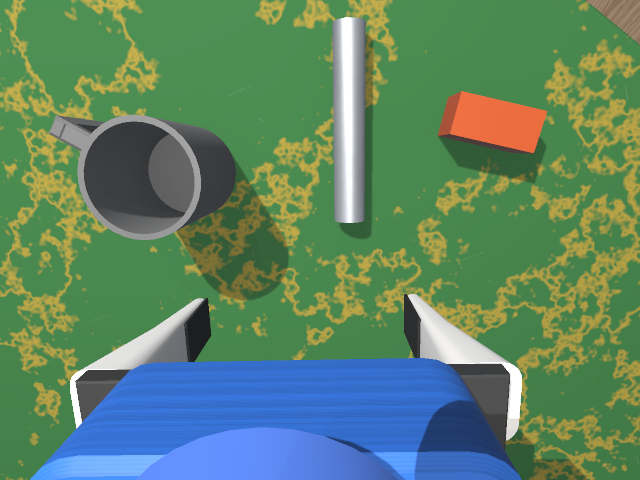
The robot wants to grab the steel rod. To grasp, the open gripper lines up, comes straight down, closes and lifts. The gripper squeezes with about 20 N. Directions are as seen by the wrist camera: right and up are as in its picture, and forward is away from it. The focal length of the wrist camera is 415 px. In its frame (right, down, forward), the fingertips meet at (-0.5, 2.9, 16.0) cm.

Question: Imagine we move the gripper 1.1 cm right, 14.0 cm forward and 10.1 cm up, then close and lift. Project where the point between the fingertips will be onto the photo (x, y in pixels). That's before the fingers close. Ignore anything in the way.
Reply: (327, 140)

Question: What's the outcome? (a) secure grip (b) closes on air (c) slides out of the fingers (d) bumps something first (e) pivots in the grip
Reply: a

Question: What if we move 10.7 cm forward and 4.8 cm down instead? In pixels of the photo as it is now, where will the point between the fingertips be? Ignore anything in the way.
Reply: (311, 358)

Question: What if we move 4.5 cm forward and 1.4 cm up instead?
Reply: (309, 270)

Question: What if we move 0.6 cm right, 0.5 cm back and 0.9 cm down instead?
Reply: (322, 341)

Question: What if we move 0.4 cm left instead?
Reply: (297, 314)

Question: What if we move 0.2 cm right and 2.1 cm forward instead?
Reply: (312, 306)

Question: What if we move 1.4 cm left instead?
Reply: (270, 314)

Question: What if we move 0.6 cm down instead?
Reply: (306, 331)

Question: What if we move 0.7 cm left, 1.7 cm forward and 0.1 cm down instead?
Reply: (291, 309)
